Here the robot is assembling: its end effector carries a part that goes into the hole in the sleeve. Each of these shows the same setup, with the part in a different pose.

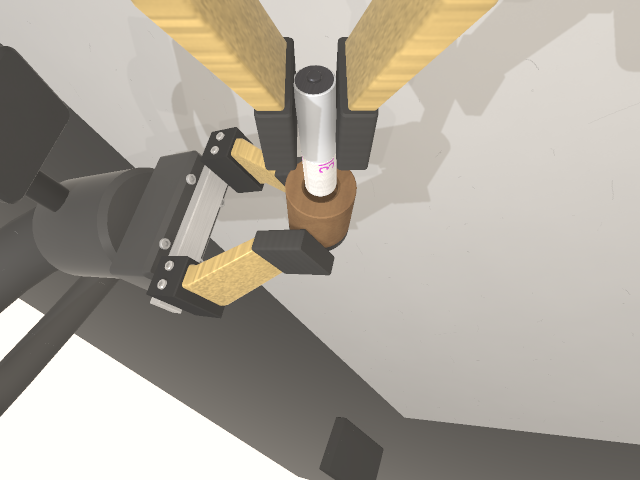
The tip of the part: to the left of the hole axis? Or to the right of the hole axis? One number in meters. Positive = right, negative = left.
-0.0001
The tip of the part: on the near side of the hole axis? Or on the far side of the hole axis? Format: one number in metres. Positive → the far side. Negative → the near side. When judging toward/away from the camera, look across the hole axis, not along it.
+0.0005
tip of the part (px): (320, 183)
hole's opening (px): (321, 185)

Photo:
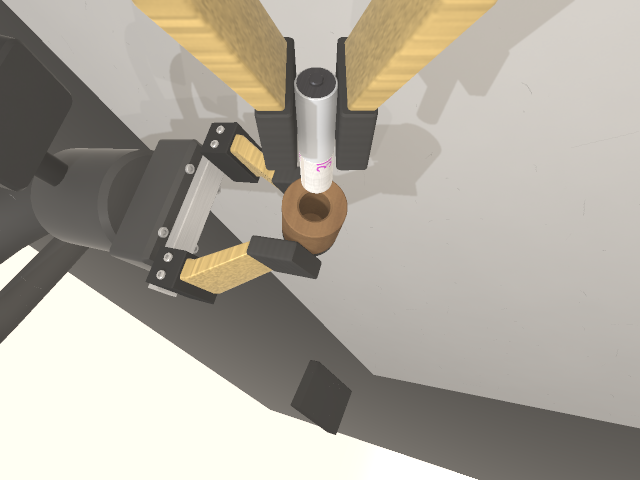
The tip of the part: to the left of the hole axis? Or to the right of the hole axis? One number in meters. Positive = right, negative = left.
-0.0012
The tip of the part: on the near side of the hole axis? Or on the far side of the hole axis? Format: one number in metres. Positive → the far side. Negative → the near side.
+0.0042
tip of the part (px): (316, 180)
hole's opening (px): (314, 205)
